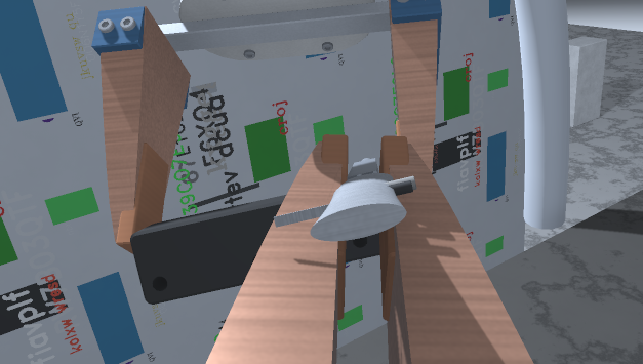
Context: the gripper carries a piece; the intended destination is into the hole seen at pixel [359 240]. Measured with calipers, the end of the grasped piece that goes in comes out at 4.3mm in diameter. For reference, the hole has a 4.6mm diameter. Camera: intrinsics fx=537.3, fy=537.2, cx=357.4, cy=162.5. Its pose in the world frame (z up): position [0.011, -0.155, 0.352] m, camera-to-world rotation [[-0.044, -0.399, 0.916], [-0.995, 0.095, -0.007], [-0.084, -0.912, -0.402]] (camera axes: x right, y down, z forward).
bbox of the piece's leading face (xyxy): [361, 159, 372, 170]
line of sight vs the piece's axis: 4°
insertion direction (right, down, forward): [-0.01, -0.07, 1.00]
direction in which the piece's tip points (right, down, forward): [0.03, -0.07, 1.00]
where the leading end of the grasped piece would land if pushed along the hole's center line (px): [367, 164]
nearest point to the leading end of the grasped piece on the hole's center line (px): [360, 240]
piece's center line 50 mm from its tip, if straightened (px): [374, 181]
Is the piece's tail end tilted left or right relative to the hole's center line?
left
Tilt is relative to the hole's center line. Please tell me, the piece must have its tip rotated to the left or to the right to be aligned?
To the left.
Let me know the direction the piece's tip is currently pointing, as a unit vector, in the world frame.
[0.94, -0.04, -0.34]
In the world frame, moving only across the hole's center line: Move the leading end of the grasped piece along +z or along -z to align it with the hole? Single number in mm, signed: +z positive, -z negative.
-21.9
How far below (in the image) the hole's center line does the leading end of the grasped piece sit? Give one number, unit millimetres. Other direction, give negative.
-23.5
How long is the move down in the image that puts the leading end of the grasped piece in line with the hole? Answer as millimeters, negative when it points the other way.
23.5
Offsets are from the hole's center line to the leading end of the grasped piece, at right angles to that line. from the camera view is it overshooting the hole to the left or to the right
to the right
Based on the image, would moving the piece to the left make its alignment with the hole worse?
No
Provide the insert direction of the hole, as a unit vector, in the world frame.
[0.94, 0.00, -0.34]
